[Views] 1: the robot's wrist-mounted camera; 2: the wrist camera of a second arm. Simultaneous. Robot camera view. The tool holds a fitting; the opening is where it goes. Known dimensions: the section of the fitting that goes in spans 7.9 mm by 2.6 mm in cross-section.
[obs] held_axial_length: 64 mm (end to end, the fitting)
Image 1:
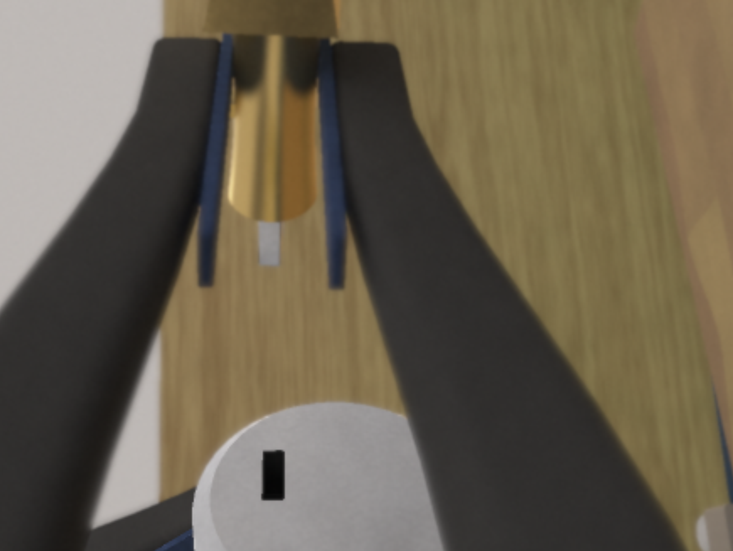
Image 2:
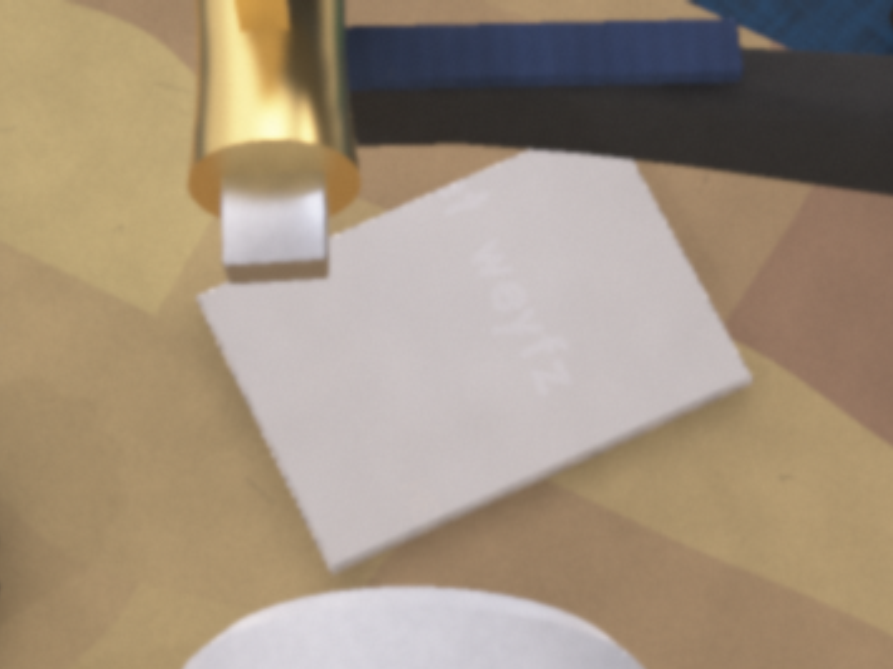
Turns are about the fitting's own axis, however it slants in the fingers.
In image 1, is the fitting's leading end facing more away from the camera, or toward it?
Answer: away
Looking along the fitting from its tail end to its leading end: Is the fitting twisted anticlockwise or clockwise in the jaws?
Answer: clockwise
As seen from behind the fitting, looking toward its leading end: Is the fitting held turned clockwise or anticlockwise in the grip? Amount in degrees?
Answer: 3 degrees clockwise
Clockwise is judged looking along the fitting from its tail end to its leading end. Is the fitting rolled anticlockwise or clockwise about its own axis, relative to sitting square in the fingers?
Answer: clockwise
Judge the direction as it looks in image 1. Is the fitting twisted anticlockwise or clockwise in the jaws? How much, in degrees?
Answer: 3 degrees clockwise
